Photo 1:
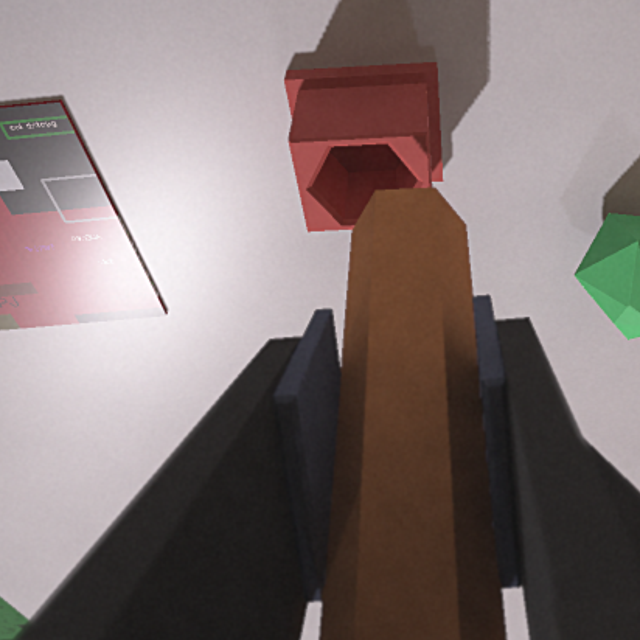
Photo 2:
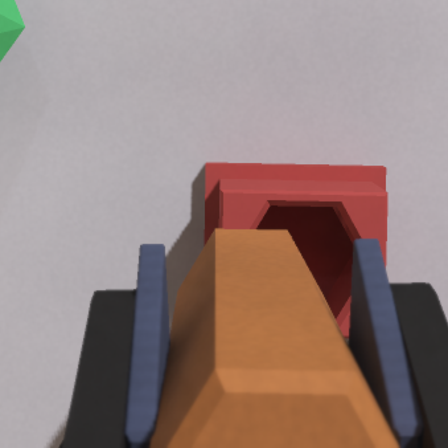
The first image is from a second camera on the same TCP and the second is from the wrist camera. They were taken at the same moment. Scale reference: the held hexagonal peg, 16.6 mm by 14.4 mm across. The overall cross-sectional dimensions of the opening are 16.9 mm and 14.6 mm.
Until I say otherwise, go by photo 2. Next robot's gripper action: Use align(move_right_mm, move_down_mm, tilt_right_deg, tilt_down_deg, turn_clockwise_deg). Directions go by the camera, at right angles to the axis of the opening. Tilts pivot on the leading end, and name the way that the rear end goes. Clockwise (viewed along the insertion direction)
align(7.0, -1.0, 0, 0, 0)

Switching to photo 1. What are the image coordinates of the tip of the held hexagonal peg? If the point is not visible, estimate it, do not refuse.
(408, 222)

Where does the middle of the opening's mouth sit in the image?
(364, 186)

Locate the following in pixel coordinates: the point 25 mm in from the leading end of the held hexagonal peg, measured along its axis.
(410, 360)

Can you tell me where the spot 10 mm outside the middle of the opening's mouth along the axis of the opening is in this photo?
(362, 227)

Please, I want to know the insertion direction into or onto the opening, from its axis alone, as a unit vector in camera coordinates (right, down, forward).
[-0.03, -0.66, 0.75]

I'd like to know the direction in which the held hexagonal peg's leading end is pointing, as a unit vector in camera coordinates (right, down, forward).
[-0.03, -0.66, 0.75]

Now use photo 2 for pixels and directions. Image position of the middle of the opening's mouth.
(302, 265)

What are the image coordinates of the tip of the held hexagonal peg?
(249, 290)

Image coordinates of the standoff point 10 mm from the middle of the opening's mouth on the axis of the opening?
(309, 279)

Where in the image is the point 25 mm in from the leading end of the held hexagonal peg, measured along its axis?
(258, 343)

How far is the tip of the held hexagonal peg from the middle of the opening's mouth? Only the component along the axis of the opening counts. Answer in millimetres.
10.8 mm

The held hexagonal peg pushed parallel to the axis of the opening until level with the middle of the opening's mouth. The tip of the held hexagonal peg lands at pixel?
(246, 273)

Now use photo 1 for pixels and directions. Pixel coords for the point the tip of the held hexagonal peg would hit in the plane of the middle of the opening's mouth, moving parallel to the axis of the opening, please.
(408, 177)

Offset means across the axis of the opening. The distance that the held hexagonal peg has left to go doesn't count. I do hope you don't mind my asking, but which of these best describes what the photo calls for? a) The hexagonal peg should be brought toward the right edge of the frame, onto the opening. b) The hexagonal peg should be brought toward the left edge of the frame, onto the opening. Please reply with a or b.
b

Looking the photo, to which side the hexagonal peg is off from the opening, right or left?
Right
